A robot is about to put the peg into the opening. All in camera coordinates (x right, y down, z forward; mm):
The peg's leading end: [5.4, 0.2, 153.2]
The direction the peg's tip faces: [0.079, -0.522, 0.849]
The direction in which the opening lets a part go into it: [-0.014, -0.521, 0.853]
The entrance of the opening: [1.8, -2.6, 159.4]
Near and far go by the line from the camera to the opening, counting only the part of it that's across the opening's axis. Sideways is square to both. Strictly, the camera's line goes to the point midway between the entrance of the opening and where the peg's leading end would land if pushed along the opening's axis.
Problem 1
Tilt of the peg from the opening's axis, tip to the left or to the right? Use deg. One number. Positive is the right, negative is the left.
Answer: 5
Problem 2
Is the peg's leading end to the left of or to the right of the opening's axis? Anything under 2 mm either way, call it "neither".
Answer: right
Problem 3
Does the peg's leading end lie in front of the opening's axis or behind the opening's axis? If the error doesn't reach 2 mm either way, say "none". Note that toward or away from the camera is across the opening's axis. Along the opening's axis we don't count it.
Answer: none
